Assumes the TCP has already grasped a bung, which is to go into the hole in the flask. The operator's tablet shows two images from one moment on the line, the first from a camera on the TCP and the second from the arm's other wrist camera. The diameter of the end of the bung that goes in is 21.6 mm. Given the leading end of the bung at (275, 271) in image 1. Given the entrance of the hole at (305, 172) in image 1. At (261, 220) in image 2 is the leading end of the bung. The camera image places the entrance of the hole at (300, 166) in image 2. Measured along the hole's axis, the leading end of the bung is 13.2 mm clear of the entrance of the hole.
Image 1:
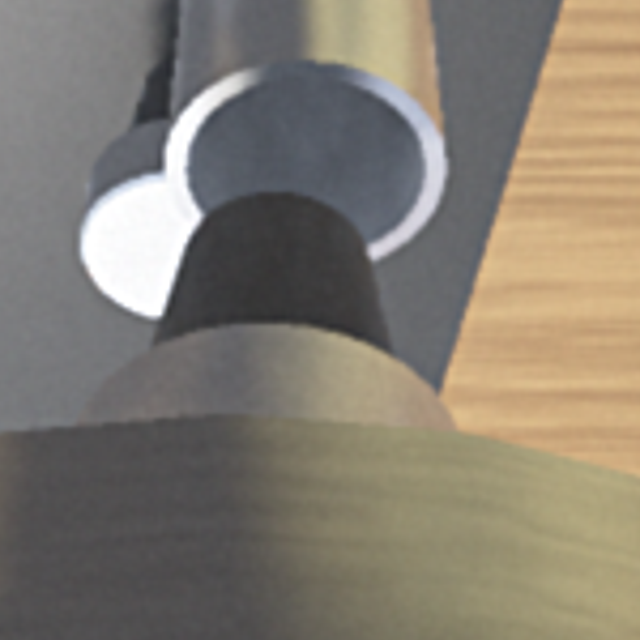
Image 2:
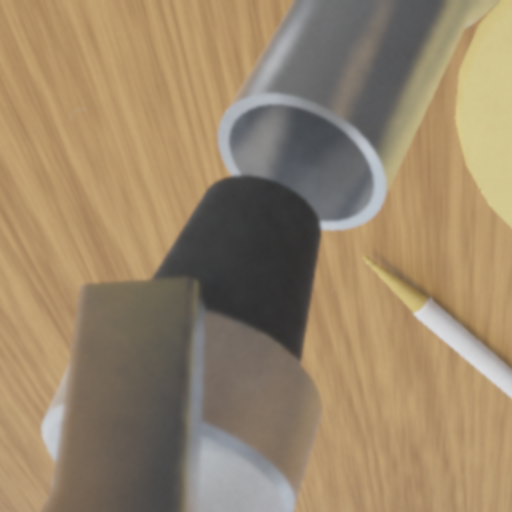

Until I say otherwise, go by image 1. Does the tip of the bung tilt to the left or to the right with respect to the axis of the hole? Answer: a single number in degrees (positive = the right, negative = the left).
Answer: 1
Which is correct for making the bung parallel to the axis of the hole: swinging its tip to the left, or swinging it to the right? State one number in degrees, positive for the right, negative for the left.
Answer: -1
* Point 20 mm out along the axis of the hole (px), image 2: (244, 270)
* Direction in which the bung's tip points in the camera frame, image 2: [0.25, -0.82, 0.51]
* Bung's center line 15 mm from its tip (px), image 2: (229, 307)
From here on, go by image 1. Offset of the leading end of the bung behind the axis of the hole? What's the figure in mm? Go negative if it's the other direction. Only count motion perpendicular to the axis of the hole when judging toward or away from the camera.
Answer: 0
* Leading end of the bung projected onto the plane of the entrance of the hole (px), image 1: (277, 173)
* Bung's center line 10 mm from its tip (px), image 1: (272, 343)
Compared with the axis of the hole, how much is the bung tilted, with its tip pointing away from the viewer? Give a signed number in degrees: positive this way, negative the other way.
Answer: 7
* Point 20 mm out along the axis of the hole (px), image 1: (304, 325)
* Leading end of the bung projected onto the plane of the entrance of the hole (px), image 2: (298, 153)
